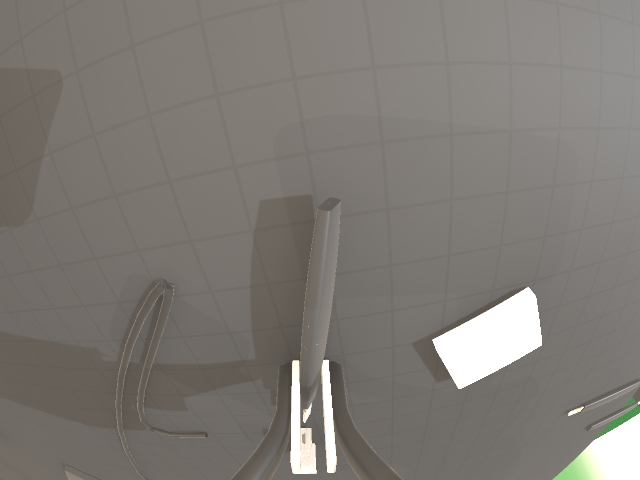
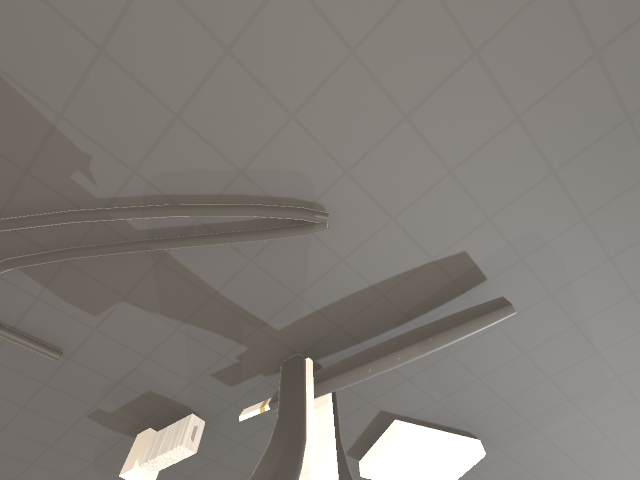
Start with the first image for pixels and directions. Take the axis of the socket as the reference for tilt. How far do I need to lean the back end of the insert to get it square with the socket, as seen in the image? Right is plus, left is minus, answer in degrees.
-5°
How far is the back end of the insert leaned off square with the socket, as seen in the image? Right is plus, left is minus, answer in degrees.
5°
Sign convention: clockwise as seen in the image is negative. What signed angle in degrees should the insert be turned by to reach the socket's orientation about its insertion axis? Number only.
26
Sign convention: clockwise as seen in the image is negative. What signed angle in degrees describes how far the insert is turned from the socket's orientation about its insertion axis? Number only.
-26
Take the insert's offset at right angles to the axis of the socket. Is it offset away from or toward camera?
Toward
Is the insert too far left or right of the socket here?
right
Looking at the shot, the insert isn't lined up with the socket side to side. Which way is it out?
Right
